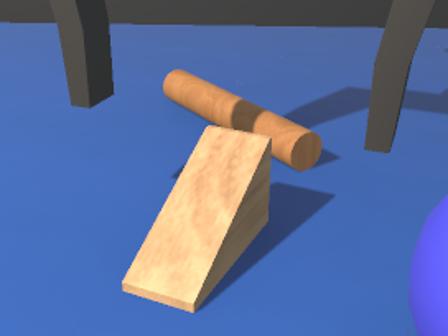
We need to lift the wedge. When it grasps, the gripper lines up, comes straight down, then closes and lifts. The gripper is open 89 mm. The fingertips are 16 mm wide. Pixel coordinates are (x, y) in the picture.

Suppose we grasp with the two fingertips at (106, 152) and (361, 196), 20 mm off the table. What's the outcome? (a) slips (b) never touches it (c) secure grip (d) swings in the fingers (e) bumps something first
c
